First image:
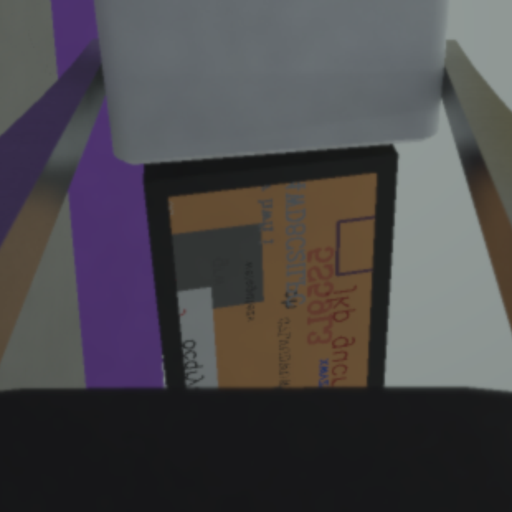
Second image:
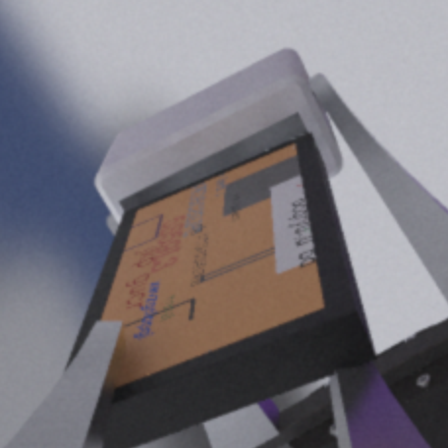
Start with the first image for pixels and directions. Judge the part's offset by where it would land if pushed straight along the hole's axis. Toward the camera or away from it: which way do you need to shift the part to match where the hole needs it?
Away
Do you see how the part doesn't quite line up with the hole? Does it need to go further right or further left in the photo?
It needs to go further right.
